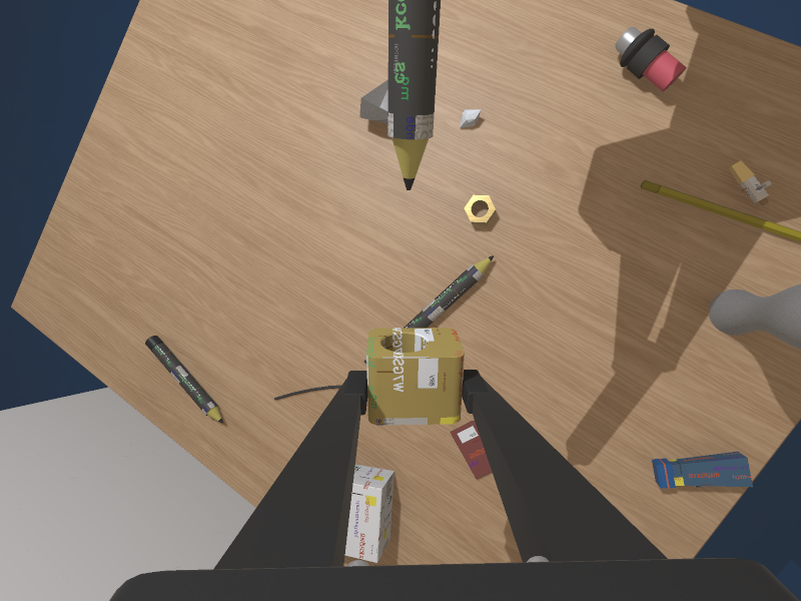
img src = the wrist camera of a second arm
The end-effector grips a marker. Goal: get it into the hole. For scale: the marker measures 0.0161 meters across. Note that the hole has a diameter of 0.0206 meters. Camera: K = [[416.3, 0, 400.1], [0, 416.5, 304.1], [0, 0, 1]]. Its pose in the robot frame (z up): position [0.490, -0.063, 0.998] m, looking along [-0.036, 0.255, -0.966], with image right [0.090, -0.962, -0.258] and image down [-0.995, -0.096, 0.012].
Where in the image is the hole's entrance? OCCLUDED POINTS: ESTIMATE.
[404, 341]

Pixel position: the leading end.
[408, 189]

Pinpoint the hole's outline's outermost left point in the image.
[381, 341]

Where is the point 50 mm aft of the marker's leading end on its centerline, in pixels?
[413, 33]

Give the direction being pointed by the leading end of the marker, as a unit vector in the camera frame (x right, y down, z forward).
[-0.02, 0.85, 0.52]

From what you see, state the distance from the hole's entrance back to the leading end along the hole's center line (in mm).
66.1 mm

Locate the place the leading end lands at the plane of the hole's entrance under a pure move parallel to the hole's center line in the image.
[407, 346]

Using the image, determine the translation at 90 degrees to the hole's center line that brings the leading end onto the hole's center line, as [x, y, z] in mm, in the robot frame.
[1.5, 2.5, -4.6]

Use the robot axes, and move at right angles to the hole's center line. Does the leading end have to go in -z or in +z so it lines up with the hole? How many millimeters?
-z, 4.6 mm

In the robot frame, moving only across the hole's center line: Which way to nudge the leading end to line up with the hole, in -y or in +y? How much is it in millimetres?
+y, 2.5 mm

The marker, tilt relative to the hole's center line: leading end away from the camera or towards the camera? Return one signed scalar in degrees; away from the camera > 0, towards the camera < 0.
+11.4

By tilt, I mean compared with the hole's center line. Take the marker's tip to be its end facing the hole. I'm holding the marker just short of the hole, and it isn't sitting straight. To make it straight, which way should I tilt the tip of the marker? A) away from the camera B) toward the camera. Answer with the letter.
B

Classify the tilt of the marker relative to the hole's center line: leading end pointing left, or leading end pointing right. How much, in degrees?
left, 1.2 deg

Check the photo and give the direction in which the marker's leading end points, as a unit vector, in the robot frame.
[-0.87, 0.07, -0.49]

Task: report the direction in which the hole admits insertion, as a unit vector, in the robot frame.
[-0.95, 0.00, -0.32]

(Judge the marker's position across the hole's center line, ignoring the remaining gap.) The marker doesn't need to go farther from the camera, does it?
Yes, it does.

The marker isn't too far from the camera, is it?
No, it isn't.
